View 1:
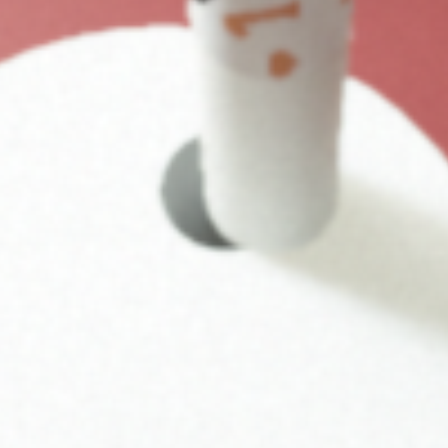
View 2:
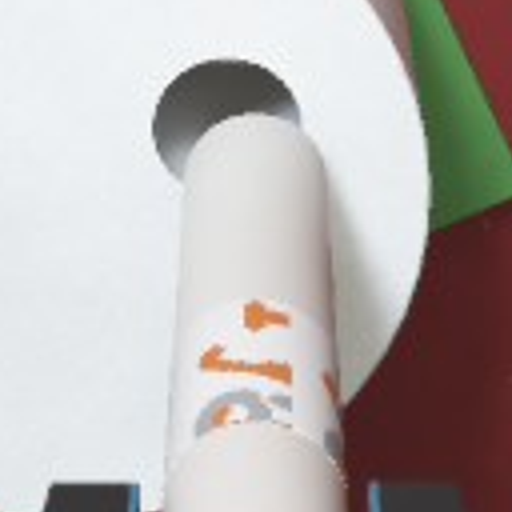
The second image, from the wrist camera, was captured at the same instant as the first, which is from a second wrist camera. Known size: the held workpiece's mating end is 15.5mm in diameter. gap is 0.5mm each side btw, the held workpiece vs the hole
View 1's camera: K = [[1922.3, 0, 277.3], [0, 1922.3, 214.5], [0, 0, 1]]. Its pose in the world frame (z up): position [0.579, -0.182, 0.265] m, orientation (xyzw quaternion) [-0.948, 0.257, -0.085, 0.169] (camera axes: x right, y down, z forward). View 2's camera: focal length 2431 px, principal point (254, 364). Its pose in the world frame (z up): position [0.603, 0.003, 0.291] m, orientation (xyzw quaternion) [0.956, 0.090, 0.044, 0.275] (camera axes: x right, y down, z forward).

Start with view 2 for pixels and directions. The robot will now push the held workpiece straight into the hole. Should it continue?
No. Shift the held workpiece 0.0031 m left and 0.0049 m towards the camera. Then guide it straight in.
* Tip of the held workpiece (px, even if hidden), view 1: (273, 196)
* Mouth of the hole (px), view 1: (226, 189)
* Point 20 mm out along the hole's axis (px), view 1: (221, 115)
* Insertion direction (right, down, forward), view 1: [0.00, 0.39, 0.92]
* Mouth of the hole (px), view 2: (227, 129)
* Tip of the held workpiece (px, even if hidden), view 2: (255, 176)
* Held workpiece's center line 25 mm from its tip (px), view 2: (255, 277)
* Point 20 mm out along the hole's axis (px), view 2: (225, 205)
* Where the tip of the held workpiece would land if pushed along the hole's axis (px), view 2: (255, 170)
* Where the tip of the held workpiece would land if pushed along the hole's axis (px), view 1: (273, 201)
